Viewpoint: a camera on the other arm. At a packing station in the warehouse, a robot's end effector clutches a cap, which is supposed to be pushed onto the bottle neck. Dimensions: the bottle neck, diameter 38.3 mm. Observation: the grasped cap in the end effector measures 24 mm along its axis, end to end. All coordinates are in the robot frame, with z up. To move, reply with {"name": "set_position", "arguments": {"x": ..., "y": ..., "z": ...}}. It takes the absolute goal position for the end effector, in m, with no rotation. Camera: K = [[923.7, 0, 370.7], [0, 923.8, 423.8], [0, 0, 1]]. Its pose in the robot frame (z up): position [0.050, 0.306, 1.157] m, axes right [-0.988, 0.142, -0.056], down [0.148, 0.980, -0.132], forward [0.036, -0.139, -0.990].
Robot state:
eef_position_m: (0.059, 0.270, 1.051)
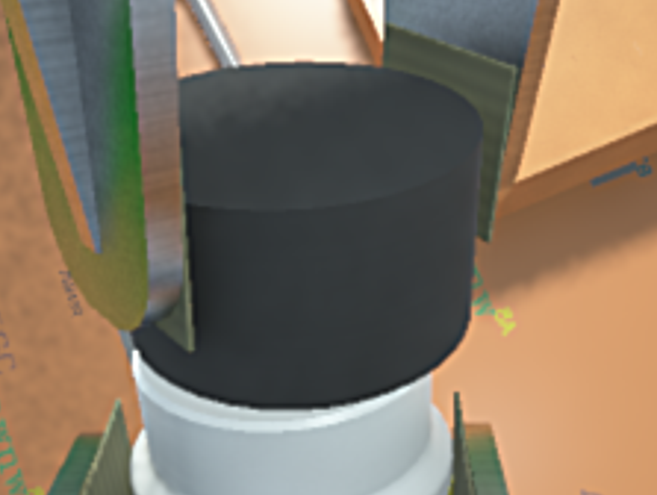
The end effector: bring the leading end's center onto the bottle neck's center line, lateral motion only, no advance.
{"name": "set_position", "arguments": {"x": 0.062, "y": 0.270, "z": 1.051}}
